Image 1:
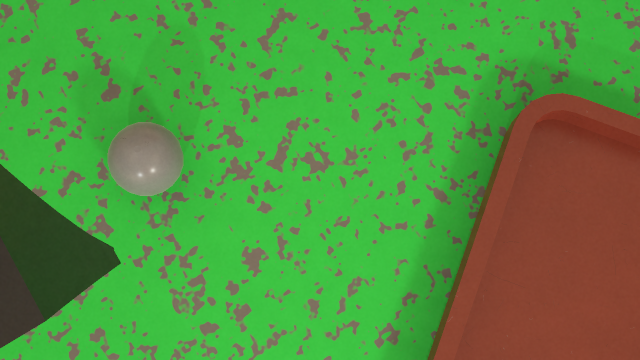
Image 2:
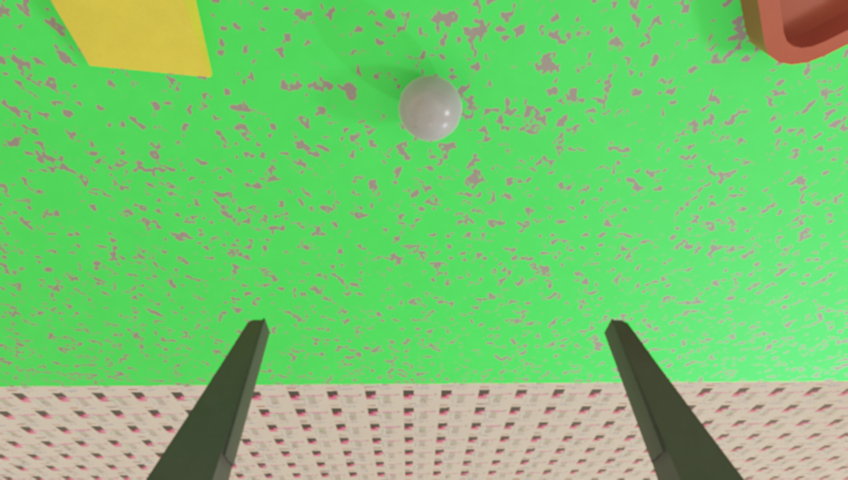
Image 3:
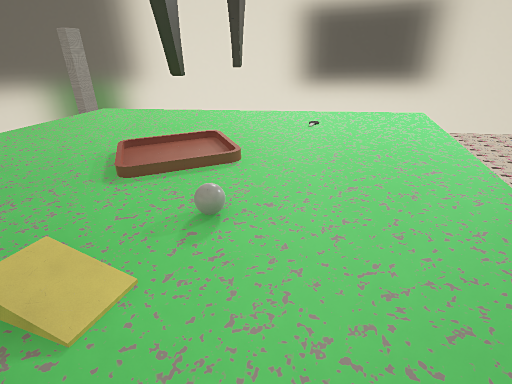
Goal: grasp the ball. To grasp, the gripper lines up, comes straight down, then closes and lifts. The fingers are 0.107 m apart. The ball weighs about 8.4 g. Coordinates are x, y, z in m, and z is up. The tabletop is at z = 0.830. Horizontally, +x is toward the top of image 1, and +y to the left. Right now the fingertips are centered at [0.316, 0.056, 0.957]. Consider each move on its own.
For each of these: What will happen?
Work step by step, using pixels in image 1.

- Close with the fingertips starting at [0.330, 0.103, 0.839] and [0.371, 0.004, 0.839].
Open fingertips: [6, 148] and [249, 57]
Their height above the table: 0.009 m
Way in: clear.
Between the pads: nothing. They close 0.009 m to the side of it.
Answer: The fingers miss it, and close on air.

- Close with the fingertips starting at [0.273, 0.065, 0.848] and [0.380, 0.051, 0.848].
Open fingertips: [81, 285] and [134, 29]
Their height above the table: 0.018 m
Way in: clear.
The fingers overlap it by 0.007 m from their tips.
They meet a corner or a slope.
That's too steep for friction to hold.
Answer: It slips out as the fingers close.
